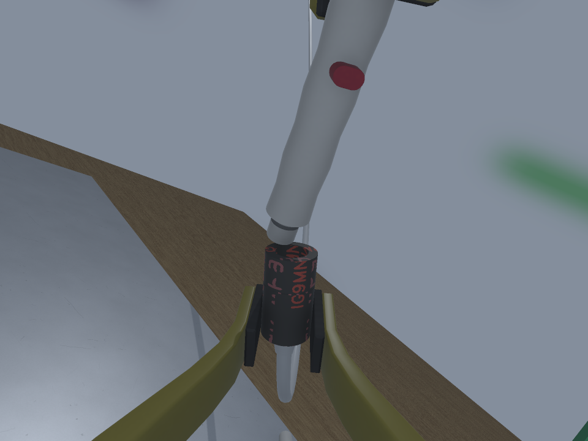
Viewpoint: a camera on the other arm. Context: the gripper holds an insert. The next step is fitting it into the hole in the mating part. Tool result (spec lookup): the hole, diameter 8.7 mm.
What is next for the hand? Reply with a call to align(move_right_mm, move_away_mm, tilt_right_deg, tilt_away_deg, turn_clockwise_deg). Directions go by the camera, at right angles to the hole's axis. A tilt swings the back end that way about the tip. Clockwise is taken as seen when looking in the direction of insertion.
align(3.2, -5.6, -13, 16, 0)
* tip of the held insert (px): (280, 236)
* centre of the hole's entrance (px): (291, 250)
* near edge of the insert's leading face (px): (278, 244)
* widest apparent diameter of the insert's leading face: 29 px
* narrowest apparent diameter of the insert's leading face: 16 px
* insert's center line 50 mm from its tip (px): (348, 41)
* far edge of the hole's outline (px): (291, 244)
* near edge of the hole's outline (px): (291, 257)
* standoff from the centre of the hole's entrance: 1.8 mm
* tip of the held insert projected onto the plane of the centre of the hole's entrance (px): (279, 242)
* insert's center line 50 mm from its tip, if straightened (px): (293, 32)
